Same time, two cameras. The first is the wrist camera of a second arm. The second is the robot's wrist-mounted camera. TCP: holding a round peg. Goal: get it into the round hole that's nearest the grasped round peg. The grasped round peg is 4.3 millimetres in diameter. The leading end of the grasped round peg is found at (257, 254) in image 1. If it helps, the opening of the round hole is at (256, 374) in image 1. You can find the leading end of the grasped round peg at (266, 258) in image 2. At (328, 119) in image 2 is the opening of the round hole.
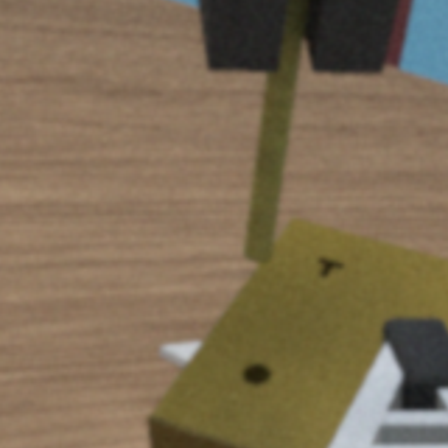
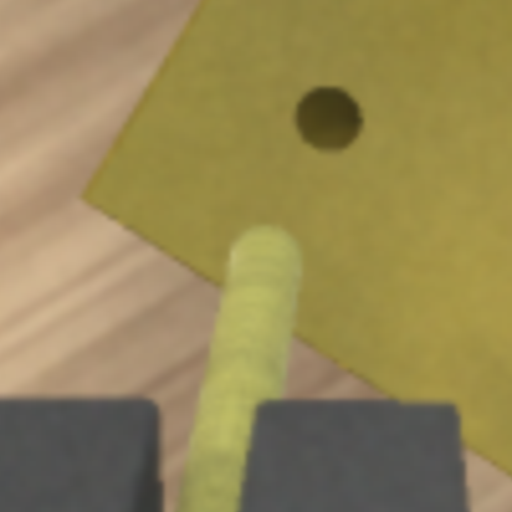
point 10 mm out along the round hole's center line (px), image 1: (254, 328)
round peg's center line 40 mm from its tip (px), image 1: (287, 32)
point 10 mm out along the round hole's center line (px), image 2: (300, 161)
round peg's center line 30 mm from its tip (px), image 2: (227, 472)
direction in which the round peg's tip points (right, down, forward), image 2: [0.02, -0.39, 0.92]
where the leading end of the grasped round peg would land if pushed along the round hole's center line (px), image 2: (343, 136)
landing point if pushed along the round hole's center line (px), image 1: (263, 378)
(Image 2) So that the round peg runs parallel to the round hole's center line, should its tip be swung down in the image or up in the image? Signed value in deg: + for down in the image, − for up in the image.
2
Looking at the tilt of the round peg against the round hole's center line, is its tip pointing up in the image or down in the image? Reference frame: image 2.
up
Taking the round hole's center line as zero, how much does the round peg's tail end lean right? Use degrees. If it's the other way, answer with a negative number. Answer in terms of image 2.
8
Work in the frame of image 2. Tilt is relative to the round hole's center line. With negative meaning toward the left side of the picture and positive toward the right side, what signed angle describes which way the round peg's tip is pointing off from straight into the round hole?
-8°
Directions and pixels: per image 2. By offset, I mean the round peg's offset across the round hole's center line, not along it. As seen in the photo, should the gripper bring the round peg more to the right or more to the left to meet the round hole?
It should bring it more to the left.
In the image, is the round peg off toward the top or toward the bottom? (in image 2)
Bottom
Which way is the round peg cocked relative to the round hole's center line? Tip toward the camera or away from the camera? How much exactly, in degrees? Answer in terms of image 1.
away, 1 degree
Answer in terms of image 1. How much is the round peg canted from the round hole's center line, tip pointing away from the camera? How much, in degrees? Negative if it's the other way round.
1
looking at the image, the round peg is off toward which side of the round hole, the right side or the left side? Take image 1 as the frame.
the right side
